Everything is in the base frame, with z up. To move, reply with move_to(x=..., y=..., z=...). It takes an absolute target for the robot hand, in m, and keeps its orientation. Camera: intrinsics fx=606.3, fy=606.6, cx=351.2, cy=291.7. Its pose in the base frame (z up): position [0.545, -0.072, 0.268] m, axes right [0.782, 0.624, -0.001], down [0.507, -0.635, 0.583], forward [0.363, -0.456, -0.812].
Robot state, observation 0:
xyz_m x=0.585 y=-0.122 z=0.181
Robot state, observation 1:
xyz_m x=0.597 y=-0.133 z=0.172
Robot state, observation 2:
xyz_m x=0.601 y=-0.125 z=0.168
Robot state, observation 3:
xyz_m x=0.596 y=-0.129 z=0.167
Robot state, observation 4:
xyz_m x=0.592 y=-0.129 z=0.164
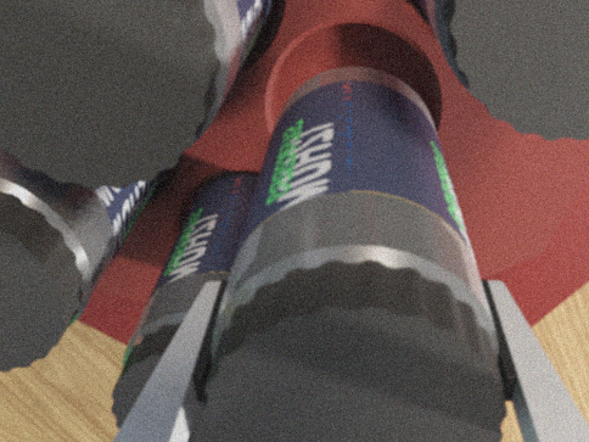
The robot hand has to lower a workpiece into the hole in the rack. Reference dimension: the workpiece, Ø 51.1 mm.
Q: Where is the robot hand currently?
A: x=0.592 y=-0.129 z=0.164
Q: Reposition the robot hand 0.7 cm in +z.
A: move_to(x=0.592, y=-0.129, z=0.171)
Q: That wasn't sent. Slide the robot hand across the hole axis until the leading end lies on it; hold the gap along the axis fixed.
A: move_to(x=0.590, y=-0.127, z=0.164)
